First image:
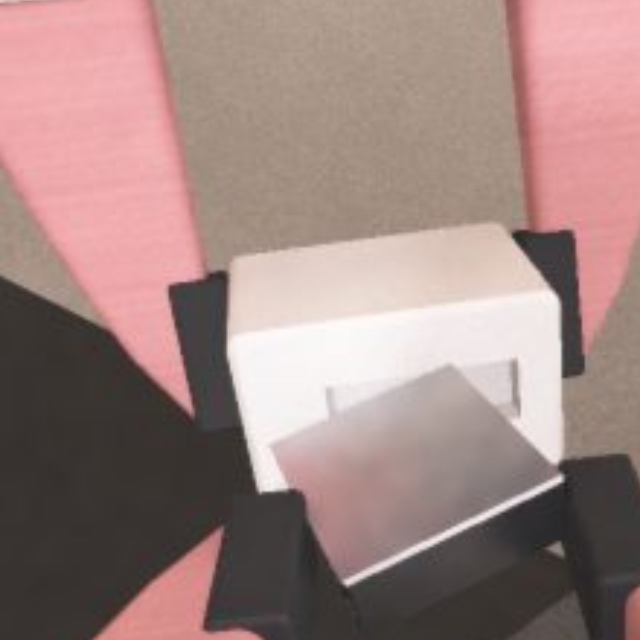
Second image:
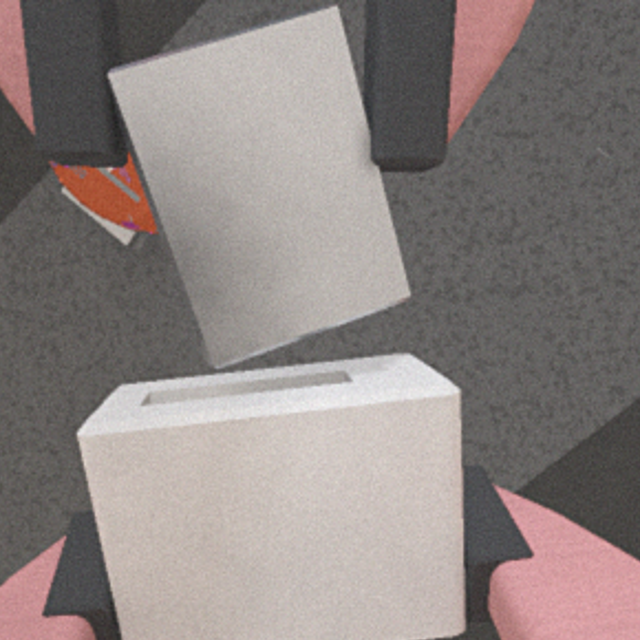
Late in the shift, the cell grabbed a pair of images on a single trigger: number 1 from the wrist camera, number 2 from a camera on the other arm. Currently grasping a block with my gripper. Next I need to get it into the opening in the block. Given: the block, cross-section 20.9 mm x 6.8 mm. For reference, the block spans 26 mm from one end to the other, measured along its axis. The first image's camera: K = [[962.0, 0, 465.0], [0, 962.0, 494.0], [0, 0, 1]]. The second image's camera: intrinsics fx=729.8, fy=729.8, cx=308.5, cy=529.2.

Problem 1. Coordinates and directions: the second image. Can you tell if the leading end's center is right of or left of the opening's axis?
Right
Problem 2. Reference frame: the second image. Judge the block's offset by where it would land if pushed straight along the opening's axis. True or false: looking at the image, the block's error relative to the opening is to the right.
True
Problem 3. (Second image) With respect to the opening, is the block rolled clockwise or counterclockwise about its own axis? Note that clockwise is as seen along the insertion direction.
Counterclockwise
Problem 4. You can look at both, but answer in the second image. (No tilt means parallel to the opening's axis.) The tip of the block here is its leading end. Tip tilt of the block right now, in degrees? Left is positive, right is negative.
-12°
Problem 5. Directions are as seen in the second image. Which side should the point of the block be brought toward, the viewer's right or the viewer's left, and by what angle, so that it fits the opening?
The viewer's left, 12°
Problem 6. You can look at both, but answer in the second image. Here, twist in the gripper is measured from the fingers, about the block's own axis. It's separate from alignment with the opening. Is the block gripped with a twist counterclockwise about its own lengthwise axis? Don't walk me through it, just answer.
Yes
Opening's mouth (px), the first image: (425, 403)
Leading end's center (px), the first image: (369, 427)
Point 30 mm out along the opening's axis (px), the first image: (480, 558)
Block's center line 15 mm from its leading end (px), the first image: (419, 495)
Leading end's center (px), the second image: (306, 333)
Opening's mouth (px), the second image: (247, 387)
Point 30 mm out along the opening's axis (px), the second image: (204, 56)
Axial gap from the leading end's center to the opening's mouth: 5 mm
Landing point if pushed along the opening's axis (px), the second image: (311, 381)
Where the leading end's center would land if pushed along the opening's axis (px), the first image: (364, 406)
